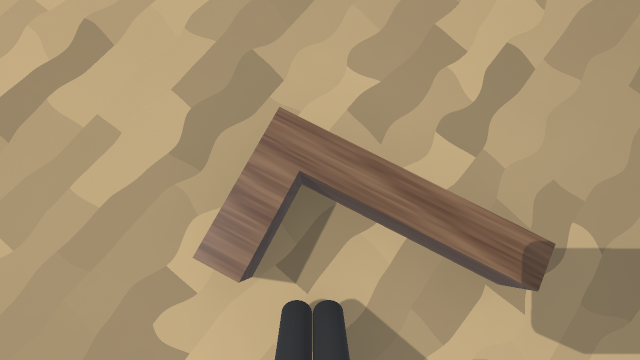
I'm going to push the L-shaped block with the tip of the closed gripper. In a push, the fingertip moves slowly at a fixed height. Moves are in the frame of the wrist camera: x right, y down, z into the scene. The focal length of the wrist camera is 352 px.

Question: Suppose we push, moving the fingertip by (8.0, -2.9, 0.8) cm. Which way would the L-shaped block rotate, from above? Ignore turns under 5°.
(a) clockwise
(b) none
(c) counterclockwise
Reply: c

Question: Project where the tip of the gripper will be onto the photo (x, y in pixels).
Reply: (517, 241)

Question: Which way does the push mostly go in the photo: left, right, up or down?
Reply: right

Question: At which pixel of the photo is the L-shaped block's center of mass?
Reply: (354, 204)

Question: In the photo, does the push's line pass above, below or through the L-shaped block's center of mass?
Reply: Below it

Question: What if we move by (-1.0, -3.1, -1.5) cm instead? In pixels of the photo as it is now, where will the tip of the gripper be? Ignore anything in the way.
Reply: (280, 247)

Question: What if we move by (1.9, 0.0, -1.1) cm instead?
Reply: (369, 336)
